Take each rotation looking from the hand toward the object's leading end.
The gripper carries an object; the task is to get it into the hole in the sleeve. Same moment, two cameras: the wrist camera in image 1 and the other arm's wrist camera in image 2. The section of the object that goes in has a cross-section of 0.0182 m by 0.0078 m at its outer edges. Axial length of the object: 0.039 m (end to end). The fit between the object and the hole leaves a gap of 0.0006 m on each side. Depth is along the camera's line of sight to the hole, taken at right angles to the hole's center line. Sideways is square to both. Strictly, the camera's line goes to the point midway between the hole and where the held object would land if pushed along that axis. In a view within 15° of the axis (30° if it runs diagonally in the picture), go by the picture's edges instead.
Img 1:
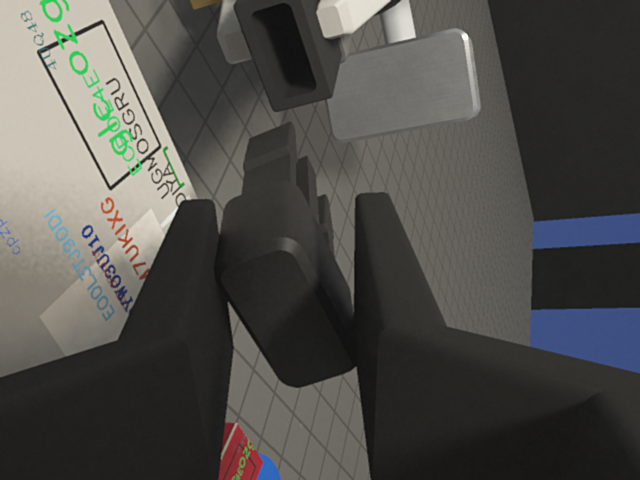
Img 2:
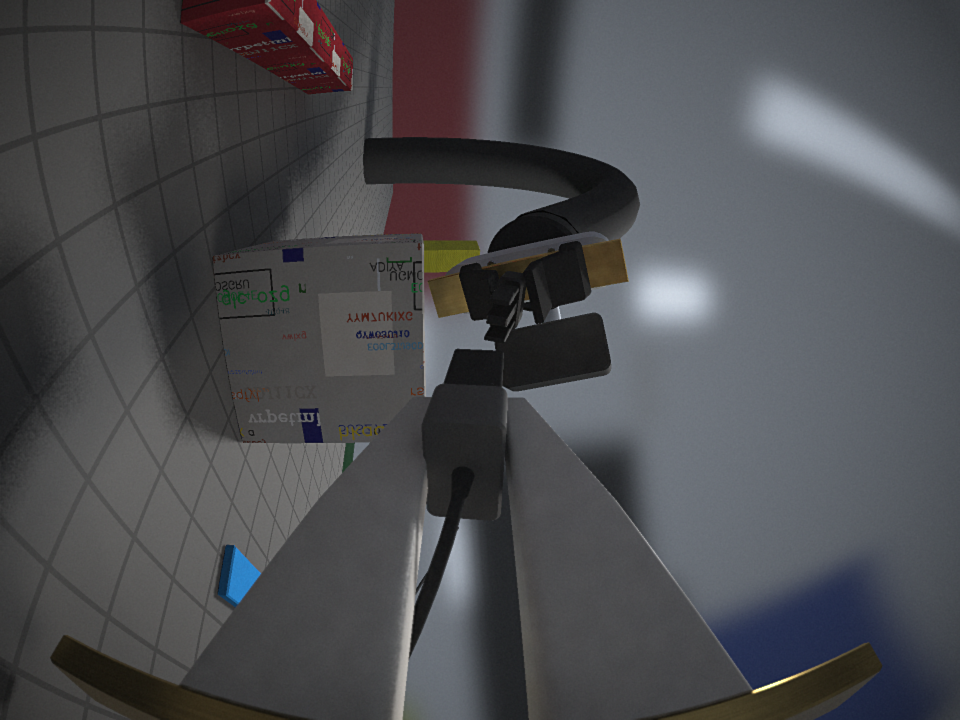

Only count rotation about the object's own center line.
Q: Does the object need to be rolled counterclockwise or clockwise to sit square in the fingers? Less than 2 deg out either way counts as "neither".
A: Clockwise

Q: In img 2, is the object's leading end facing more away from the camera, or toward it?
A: Toward

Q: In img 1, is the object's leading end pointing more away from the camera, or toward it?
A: Away
